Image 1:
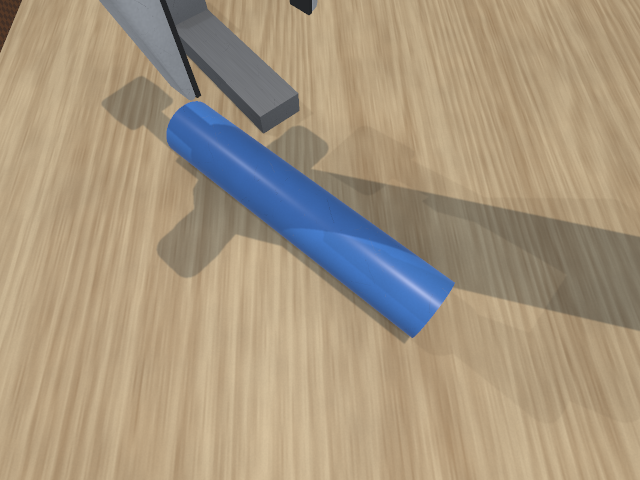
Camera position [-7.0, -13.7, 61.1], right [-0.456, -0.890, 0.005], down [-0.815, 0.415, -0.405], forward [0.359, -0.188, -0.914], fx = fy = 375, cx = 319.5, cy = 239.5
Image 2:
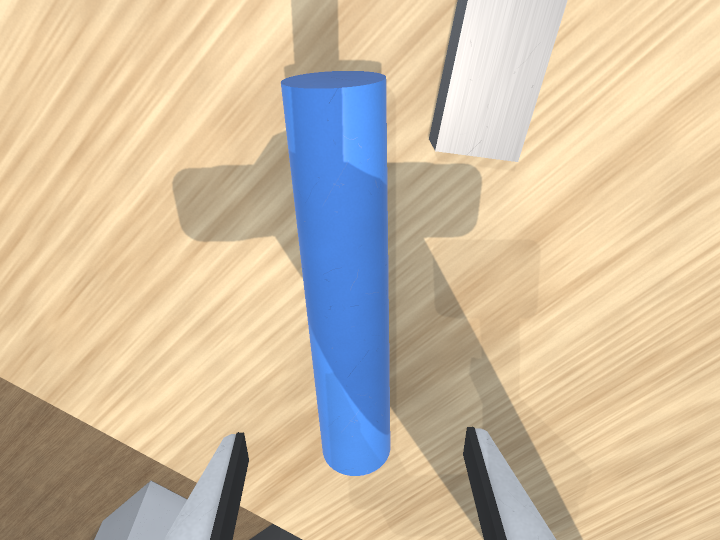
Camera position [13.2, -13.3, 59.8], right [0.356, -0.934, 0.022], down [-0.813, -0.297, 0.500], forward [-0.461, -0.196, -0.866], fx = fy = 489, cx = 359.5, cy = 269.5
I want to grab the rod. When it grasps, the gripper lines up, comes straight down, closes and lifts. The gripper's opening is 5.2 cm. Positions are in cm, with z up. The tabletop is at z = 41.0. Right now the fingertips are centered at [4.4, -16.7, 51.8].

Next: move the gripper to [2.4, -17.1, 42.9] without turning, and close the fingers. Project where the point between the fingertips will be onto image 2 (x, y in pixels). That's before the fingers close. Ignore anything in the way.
[345, 303]

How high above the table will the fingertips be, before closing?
1.9 cm

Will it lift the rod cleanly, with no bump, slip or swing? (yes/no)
yes

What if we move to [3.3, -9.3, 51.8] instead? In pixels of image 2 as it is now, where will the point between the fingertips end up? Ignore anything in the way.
[23, 397]

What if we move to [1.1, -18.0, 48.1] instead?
[355, 425]

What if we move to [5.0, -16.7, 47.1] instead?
[360, 311]

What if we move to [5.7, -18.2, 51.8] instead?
[434, 421]

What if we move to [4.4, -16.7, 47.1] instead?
[353, 324]

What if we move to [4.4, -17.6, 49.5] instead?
[383, 385]

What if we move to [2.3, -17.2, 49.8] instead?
[345, 438]
